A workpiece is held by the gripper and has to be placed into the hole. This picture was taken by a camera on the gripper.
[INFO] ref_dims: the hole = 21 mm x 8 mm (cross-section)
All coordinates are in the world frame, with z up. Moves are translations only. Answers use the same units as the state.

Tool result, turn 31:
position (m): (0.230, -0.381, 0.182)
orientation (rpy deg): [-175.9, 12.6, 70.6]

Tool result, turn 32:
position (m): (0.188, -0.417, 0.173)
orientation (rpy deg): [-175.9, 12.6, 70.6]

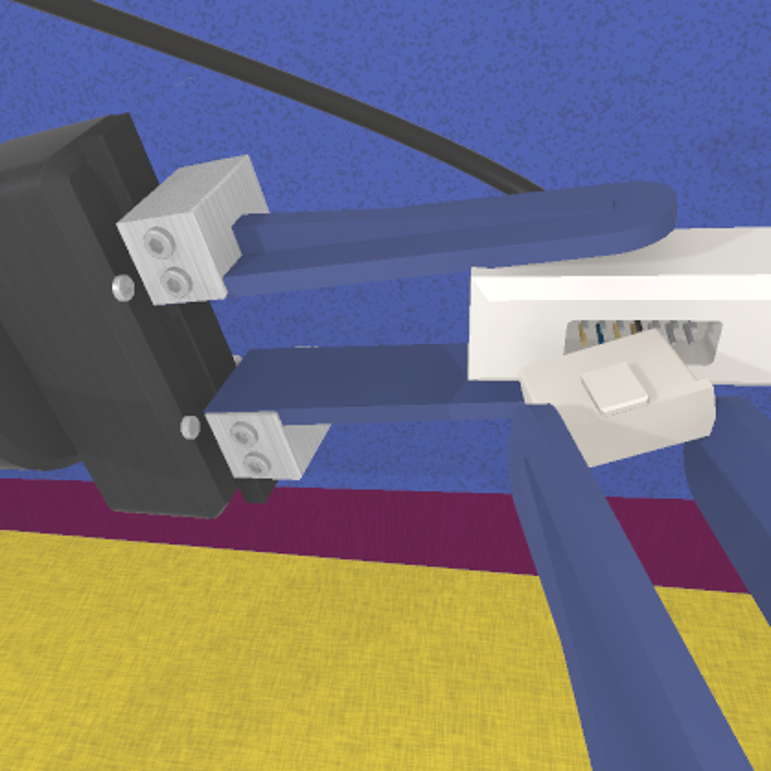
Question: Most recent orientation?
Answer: [-175.9, 12.6, 70.6]
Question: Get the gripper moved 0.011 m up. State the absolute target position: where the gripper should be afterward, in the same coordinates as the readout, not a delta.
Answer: (0.188, -0.417, 0.184)
